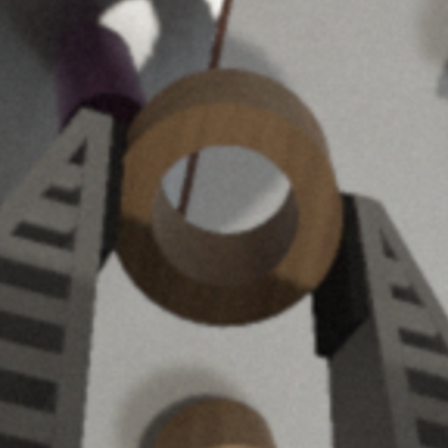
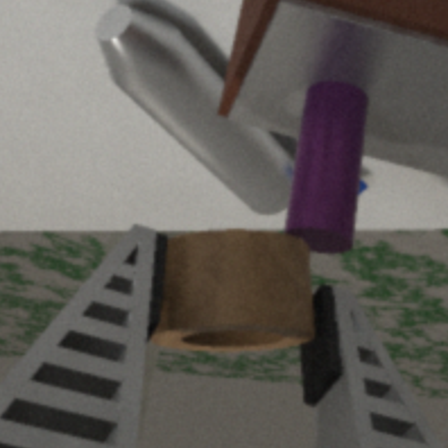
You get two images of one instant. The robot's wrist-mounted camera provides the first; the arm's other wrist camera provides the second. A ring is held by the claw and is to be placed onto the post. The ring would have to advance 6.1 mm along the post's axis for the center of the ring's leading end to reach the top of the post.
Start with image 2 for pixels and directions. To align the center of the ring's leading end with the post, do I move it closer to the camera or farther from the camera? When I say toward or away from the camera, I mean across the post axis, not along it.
Farther

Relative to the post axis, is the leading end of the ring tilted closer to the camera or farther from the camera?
Closer

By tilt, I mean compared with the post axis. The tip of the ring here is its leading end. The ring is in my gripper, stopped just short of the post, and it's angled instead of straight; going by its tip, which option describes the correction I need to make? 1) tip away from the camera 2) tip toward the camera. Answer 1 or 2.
1

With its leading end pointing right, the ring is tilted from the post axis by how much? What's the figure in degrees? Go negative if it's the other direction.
-11
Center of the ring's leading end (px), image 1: (226, 169)
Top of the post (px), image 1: (107, 138)
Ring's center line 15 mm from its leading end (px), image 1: (225, 212)
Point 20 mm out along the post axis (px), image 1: (119, 201)
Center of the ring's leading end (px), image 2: (231, 250)
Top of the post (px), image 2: (318, 241)
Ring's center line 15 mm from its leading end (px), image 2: (232, 331)
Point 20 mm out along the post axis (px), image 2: (304, 343)
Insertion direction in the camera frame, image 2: [0.18, -0.84, 0.51]
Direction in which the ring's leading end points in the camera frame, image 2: [-0.02, -0.89, 0.46]
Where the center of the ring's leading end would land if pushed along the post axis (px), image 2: (236, 220)
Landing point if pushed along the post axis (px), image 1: (218, 152)

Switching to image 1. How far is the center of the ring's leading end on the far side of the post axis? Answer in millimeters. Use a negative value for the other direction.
8

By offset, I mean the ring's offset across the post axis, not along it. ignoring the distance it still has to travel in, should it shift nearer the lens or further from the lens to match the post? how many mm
nearer the lens, 8 mm

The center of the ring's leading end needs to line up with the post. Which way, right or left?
Left

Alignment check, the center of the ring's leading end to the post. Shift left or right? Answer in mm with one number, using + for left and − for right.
15
